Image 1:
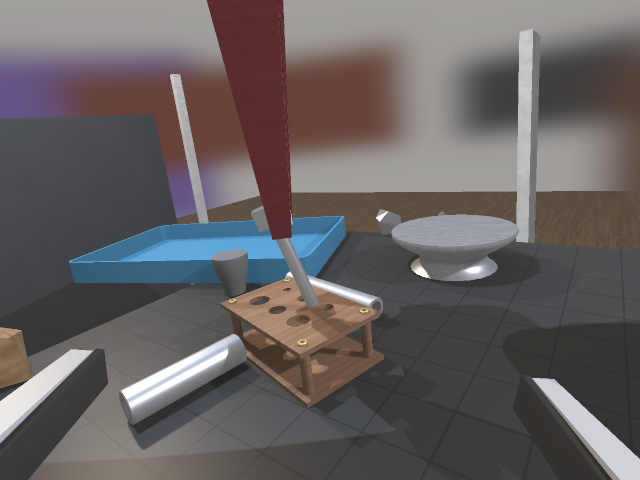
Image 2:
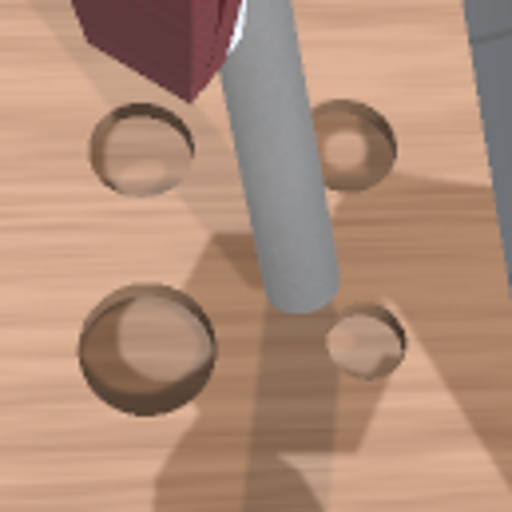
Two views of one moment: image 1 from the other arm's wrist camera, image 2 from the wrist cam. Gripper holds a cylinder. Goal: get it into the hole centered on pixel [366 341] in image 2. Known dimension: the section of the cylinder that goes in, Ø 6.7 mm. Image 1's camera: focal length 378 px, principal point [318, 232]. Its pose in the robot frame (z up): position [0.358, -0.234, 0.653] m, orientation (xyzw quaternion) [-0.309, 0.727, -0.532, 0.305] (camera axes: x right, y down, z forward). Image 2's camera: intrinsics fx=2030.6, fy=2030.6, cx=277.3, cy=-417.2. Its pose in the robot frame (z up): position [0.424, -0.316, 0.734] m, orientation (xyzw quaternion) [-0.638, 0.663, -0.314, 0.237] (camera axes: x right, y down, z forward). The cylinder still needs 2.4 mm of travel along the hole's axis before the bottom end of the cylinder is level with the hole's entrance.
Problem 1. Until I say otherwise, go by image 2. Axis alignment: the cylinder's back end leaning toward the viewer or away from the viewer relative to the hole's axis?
Away

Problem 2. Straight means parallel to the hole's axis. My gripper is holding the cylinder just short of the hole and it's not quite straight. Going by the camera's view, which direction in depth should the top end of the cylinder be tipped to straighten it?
Toward the camera

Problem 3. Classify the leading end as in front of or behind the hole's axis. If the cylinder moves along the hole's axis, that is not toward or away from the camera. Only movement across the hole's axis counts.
Behind

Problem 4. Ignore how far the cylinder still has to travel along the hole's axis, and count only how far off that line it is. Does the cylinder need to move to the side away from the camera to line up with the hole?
No

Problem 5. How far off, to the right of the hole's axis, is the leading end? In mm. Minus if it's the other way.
-6.6

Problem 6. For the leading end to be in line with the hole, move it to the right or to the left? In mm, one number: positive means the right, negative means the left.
+6.6
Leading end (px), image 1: [313, 304]
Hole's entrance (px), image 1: [327, 307]
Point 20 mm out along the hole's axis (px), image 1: [322, 271]
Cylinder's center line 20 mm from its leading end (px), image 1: [297, 270]
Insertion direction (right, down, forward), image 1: [0.11, 0.96, 0.25]
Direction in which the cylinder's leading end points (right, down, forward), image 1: [0.40, 0.90, 0.18]
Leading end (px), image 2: [302, 281]
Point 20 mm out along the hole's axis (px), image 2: [395, 226]
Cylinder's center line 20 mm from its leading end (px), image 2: [271, 120]
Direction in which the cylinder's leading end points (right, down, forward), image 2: [0.13, 0.84, 0.53]
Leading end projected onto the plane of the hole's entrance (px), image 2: [299, 294]
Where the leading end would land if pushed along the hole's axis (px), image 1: [313, 308]
